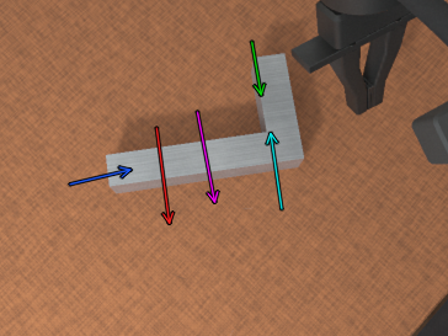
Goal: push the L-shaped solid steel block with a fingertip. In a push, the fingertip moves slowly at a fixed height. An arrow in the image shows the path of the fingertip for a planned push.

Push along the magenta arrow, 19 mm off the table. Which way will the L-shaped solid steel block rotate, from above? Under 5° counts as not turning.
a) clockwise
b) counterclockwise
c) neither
b
